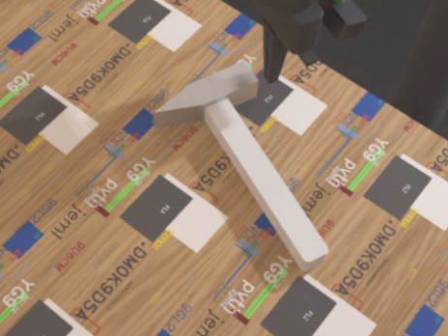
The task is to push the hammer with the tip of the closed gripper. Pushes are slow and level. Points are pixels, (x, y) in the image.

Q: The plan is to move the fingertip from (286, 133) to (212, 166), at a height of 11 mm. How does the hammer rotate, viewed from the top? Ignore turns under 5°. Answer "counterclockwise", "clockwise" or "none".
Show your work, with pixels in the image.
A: In the image, it goes mostly left.
The center of mass is at (217, 103).
The push's line passes below the center of mass.
Pushing left, below the center of mass, turns it clockwise.
Answer: clockwise
